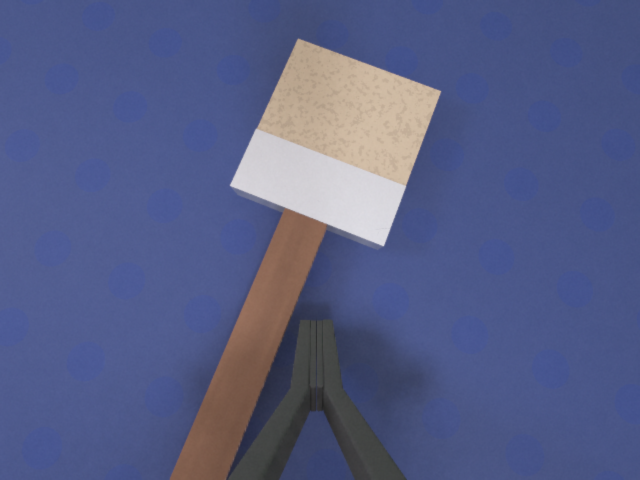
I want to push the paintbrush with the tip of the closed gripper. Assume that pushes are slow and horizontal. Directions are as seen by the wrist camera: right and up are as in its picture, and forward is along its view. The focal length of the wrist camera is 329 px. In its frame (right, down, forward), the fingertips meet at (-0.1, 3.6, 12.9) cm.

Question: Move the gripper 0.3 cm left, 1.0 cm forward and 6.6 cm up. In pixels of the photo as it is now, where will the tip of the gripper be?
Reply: (310, 170)

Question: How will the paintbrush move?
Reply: It slides along with almost no turn.

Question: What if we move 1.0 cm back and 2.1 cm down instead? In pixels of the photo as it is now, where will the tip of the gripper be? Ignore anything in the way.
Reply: (316, 397)
